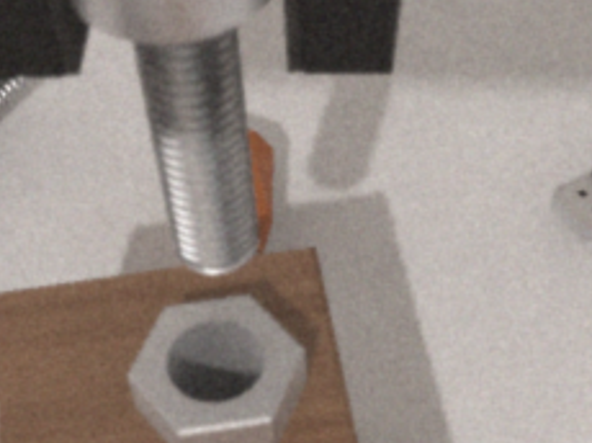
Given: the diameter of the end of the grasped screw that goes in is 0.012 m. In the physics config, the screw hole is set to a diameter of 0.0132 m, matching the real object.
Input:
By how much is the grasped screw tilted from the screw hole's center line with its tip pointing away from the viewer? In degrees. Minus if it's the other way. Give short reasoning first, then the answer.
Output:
Tip at (216, 240)
30 mm back along its center line: (192, 87)
If it were straight, that would be at (194, 74)
The difference has a component of 12.6 px toward the viewer
At about 5.78 px/mm, that's 12.6 / 5.78 = 2.2 mm
Its rear end leans asin(2.2 / 30) = 4° that way, so its tip points away from the viewer
Answer: 4

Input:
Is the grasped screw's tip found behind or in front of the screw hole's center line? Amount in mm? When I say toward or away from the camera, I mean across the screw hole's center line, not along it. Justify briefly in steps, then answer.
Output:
Tip at (216, 240), screw hole at (215, 360)
Gap along the axis ≈ 7.0 mm
Pushed straight in, it lands at (221, 273)
Its miss has a component of 85.5 px away from the viewer
Scale that way ≈ 5.94 px/mm
Offset = 85.5 / 5.94 = 14.4 mm
Answer: Behind, 14.4 mm

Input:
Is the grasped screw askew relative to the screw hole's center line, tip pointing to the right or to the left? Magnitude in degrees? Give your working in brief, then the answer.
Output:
Tip at (216, 240)
30 mm back along its center line: (192, 87)
If it were straight, that would be at (194, 74)
The difference has a component of 3.1 px to the left
At about 8.68 px/mm, that's 3.1 / 8.68 = 0.4 mm
Its rear end leans asin(0.4 / 30) = 1° that way, so its tip points to the right
Answer: Right, 1 degree

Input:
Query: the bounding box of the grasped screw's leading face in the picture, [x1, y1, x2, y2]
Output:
[174, 206, 259, 276]

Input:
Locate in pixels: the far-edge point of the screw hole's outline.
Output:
(209, 320)

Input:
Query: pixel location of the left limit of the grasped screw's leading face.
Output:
(174, 247)

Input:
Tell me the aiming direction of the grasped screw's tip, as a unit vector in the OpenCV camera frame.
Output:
[-0.01, 0.58, 0.82]
